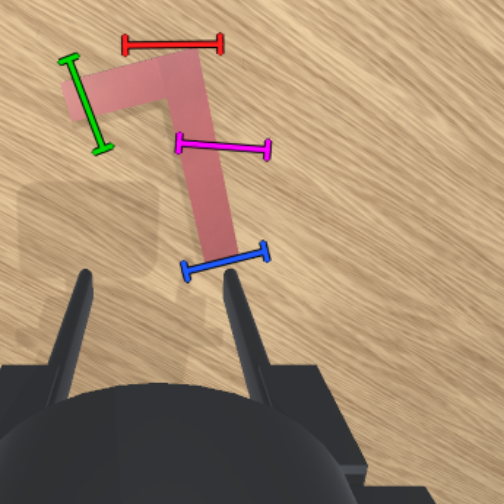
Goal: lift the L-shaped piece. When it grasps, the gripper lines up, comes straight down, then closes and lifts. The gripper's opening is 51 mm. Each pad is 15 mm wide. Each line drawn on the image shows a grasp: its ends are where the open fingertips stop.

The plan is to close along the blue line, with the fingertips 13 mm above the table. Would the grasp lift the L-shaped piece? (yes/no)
no
